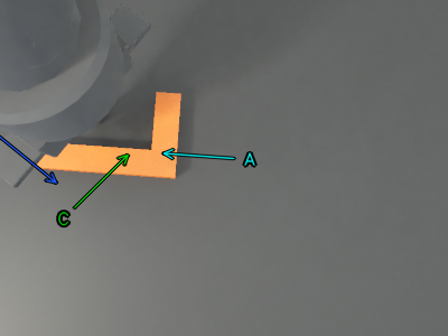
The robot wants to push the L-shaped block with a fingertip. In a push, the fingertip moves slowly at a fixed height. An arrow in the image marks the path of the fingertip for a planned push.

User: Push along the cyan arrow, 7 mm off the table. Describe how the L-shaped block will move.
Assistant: It slides along with almost no turn.
